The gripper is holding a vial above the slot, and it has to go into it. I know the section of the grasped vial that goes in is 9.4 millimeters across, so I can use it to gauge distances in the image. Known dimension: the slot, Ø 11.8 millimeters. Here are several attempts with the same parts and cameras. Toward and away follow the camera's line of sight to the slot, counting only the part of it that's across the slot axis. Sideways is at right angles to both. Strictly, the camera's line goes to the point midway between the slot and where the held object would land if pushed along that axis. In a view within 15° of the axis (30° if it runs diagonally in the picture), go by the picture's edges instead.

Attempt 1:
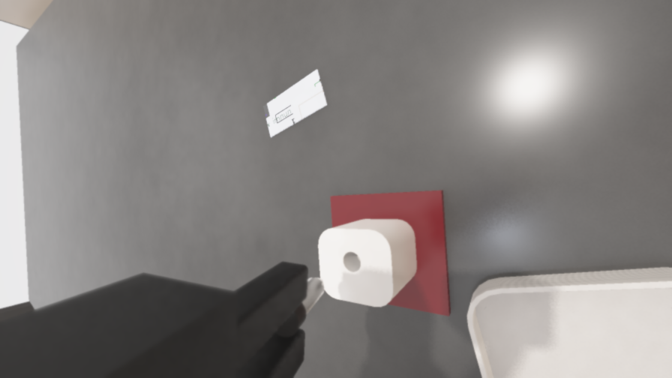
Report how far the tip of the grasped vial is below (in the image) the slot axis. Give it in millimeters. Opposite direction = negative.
0.9
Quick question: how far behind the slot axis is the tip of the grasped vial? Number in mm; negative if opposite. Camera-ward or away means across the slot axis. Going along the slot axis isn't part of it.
3.1
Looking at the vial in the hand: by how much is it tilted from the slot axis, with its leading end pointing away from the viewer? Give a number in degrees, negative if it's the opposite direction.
14.2

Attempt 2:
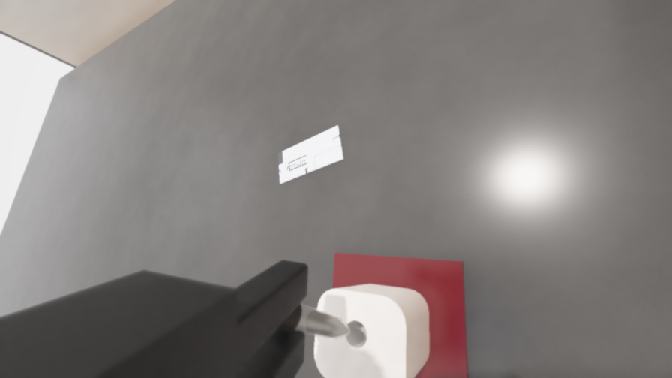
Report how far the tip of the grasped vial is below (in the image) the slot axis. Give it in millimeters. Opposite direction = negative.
-2.3
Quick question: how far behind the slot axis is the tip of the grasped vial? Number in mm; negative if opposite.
-3.3
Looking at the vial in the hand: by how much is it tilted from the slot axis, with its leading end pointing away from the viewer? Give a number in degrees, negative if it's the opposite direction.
-5.5

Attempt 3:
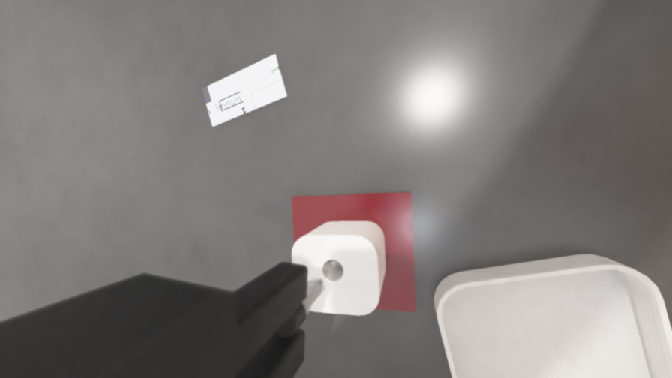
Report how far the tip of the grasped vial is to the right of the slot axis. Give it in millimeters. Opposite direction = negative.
-2.8
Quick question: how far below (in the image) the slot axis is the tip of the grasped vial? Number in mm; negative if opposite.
1.3
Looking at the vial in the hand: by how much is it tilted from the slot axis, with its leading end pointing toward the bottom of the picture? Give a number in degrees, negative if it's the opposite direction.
1.2
